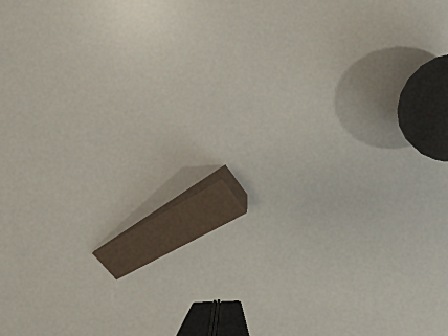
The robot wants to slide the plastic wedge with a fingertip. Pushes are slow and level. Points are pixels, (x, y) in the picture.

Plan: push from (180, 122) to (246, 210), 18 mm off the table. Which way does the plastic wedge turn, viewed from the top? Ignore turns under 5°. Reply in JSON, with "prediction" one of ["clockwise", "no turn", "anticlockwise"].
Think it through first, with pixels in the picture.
In the picture, it goes mostly down.
The center of mass is at (184, 218). Projected to the push's height, it's at (183, 222).
The push's line passes right of the center of mass.
Pushing down, right of the center of mass, turns it clockwise.
Answer: {"prediction": "clockwise"}
